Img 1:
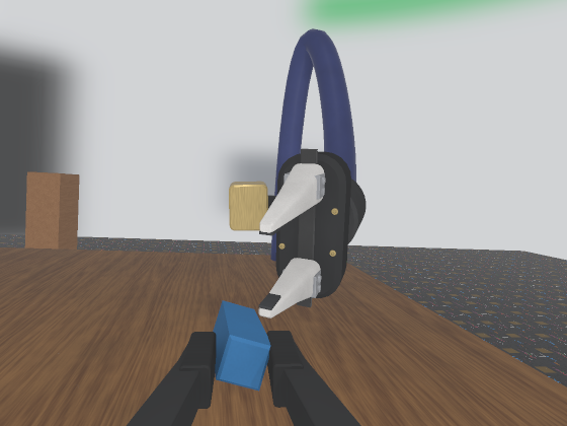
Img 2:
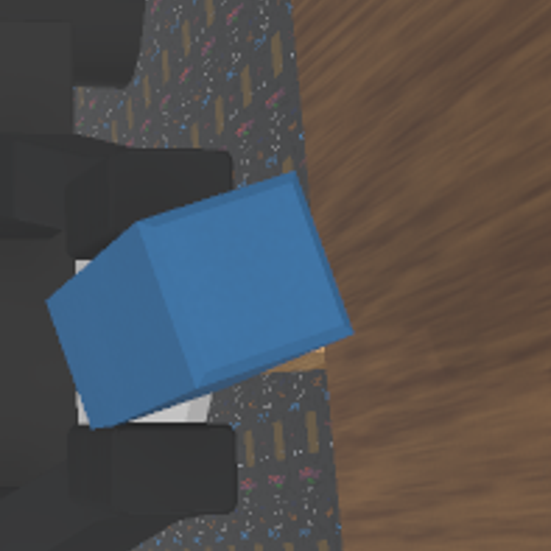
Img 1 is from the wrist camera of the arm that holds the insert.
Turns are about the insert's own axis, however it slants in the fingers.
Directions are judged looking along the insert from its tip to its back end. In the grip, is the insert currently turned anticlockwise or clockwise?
Anticlockwise
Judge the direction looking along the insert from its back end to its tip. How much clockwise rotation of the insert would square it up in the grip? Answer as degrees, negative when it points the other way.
-18
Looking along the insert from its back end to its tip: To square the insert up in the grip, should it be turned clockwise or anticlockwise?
Anticlockwise
